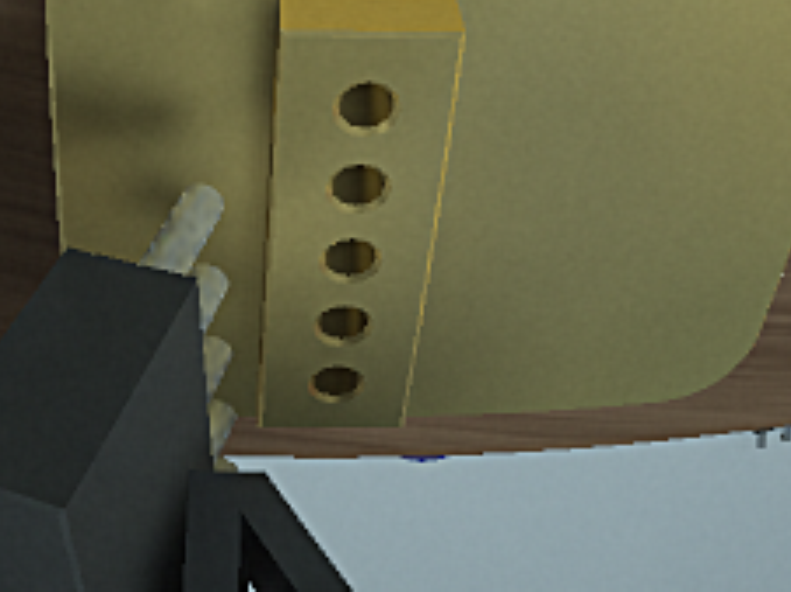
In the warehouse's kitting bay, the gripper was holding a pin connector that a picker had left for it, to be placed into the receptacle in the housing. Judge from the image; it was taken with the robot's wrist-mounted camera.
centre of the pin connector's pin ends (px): (214, 349)
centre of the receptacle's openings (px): (350, 261)
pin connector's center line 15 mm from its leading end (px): (142, 485)
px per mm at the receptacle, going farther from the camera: 8.5
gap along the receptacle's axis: 6.8 mm
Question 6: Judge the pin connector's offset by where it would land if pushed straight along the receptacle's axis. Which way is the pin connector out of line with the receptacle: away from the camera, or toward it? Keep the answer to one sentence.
It is out of line away from the camera.
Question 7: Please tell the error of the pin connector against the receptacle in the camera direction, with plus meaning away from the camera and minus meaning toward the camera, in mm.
+3.2 mm
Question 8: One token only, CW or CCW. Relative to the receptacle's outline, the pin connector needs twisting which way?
CW
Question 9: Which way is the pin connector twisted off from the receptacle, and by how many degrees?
Counterclockwise, 4°
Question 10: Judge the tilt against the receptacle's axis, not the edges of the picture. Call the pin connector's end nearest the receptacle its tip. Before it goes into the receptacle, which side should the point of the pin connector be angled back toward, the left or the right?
It should be angled back toward the left.
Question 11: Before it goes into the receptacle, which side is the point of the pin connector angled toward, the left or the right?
It's angled toward the right.
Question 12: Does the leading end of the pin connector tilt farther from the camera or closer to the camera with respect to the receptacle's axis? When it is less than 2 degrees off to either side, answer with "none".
none
